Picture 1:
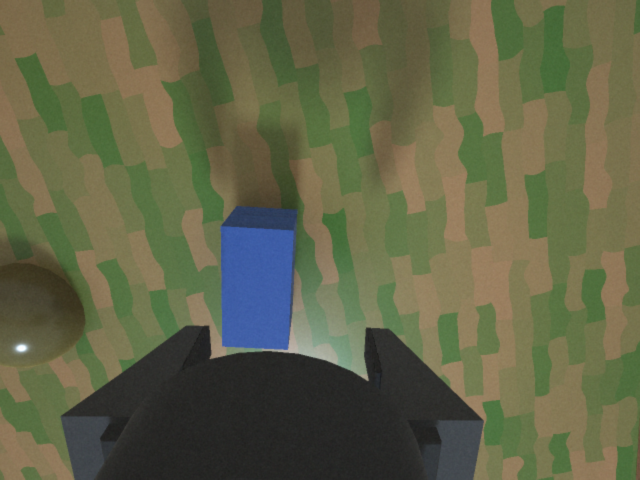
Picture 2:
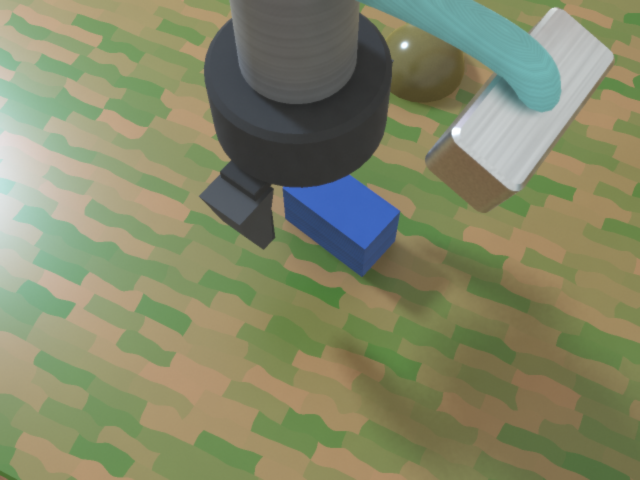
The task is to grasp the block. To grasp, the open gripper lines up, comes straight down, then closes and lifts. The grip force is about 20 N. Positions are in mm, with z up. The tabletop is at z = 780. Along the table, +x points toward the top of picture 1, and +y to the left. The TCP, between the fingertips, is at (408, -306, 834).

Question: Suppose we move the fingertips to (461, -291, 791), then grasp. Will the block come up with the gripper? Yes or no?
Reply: No

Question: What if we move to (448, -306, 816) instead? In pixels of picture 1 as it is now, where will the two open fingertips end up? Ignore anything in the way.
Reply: (212, 233) and (363, 235)

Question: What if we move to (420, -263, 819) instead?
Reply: (115, 298) and (262, 300)

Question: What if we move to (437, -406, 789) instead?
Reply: (431, 238) and (557, 240)

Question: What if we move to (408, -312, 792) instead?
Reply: (242, 293) and (366, 295)

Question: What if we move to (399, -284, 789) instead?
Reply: (190, 308) and (311, 310)
